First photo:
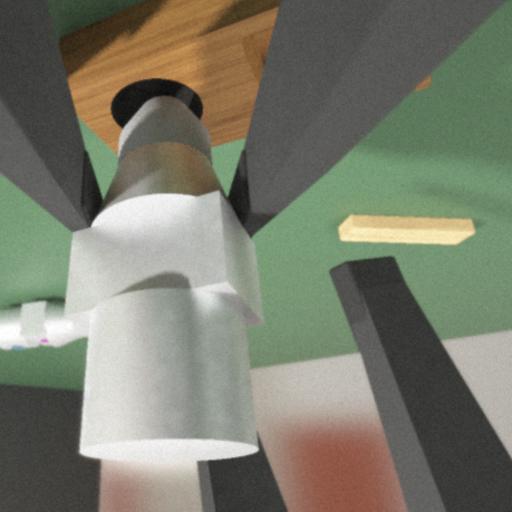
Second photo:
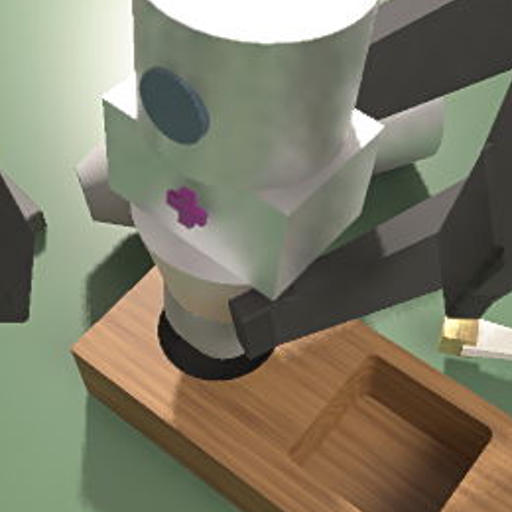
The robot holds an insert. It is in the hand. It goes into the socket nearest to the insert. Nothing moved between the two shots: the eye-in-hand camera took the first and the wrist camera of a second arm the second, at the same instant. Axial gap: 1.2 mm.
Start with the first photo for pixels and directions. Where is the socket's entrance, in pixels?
(156, 111)

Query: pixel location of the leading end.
(164, 114)

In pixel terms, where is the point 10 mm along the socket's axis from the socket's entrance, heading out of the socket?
(157, 136)

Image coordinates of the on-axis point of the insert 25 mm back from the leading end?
(165, 174)

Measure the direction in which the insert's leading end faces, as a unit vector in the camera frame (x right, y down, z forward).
[-0.01, -0.85, 0.52]

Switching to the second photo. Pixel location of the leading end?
(222, 331)

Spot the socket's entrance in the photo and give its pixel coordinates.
(218, 326)

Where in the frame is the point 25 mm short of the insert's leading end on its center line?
(228, 268)

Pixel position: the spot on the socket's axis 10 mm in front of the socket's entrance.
(216, 304)

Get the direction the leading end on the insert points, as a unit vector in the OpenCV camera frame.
[-0.07, 0.59, 0.81]

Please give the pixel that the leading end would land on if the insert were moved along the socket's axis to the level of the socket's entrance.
(222, 334)

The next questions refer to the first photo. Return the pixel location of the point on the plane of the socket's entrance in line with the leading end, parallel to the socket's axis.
(164, 111)

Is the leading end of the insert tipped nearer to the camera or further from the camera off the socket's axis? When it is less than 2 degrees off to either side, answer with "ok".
further

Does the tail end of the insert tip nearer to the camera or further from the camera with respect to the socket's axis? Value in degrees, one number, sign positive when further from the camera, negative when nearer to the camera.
-7

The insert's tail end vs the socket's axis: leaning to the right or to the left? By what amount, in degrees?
0 degrees

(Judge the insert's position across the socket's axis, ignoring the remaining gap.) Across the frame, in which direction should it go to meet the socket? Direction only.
left

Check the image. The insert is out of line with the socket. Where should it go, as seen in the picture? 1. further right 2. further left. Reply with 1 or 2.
2

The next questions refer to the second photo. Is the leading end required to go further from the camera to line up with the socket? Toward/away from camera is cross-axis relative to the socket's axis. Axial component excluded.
yes

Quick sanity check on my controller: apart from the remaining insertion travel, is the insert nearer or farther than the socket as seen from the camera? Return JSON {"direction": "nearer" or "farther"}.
{"direction": "nearer"}
